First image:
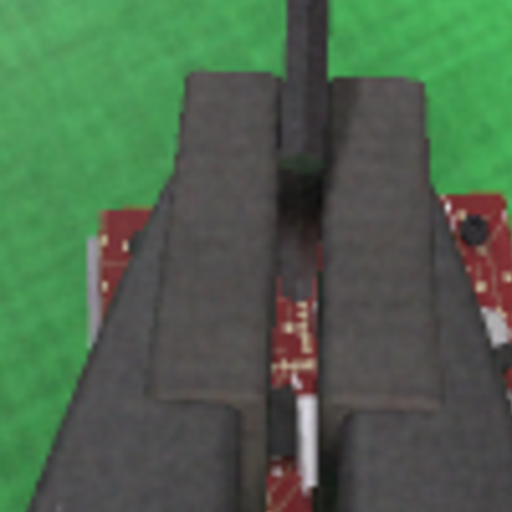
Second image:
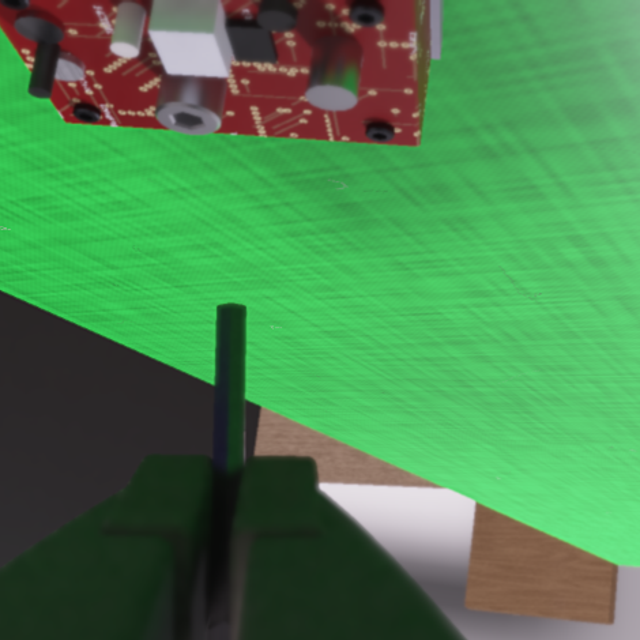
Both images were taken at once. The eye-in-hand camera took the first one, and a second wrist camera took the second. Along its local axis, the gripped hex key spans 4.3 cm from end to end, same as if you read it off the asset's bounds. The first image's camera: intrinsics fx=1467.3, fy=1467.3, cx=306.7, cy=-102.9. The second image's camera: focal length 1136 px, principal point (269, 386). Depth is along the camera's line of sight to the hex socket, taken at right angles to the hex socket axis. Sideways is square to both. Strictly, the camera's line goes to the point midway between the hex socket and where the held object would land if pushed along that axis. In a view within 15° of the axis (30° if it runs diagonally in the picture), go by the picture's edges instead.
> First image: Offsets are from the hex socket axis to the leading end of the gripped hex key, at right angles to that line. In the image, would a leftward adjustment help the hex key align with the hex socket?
No
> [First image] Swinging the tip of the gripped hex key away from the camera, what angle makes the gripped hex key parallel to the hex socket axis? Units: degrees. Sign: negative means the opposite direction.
-4
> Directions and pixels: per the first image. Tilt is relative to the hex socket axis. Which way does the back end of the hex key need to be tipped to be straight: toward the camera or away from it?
The back end needs to be tipped away from the camera.
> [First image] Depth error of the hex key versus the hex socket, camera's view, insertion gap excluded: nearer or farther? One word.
nearer
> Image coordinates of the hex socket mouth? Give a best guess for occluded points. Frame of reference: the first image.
(352, 306)
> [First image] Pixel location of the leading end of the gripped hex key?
(297, 285)
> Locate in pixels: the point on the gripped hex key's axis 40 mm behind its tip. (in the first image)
(303, 141)
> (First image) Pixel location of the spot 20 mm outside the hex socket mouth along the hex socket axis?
(382, 255)
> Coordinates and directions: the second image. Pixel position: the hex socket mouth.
(187, 121)
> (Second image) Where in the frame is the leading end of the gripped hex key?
(231, 307)
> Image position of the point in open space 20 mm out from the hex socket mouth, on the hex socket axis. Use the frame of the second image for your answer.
(163, 259)
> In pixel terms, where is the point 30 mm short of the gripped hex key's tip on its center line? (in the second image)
(226, 549)
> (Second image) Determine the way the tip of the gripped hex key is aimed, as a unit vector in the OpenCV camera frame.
[0.01, -0.97, 0.24]
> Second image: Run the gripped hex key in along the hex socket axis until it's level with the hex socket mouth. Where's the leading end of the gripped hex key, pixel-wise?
(262, 108)
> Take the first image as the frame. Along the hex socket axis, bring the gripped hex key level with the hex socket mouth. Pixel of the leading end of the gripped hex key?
(266, 352)
